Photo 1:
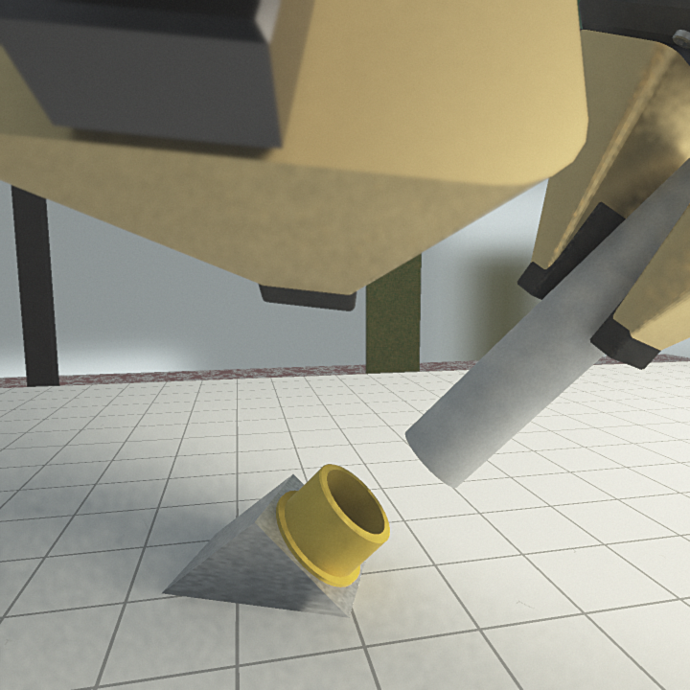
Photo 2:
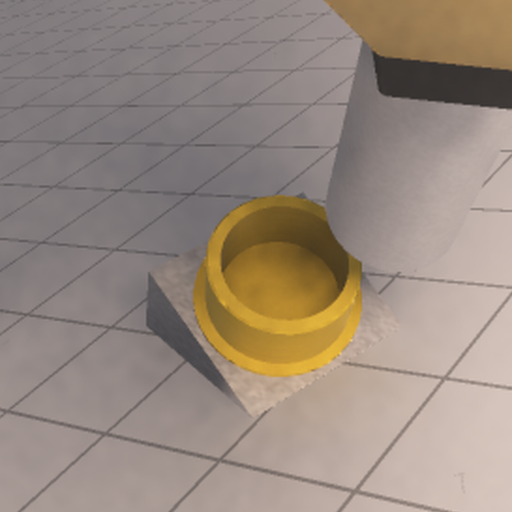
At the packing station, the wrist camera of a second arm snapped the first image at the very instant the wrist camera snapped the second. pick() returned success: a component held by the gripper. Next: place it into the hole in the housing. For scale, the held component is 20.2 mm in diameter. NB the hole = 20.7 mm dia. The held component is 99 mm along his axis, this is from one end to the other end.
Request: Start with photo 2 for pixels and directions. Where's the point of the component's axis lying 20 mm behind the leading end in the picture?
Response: x=420, y=138

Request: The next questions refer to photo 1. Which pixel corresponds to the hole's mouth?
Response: x=356, y=500

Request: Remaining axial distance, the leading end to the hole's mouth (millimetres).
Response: 19.3 mm

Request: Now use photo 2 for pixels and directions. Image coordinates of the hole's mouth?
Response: x=285, y=262

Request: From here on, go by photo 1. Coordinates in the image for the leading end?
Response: x=431, y=458

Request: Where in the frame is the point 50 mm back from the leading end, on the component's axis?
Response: x=570, y=328

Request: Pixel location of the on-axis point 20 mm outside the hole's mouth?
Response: x=409, y=450

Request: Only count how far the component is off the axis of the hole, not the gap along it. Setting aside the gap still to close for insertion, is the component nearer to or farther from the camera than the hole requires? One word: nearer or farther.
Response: farther

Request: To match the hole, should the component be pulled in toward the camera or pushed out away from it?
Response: Pulled in

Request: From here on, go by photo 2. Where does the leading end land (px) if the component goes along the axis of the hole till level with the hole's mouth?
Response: x=373, y=266

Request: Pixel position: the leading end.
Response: x=393, y=211

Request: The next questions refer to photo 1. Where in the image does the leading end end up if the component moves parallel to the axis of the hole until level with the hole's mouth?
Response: x=383, y=503

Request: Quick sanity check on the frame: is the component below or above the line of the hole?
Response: Below

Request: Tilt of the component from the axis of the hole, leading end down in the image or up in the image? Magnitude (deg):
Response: 0.0°

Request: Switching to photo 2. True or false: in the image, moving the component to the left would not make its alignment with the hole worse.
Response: True

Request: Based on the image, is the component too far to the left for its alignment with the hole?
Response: No
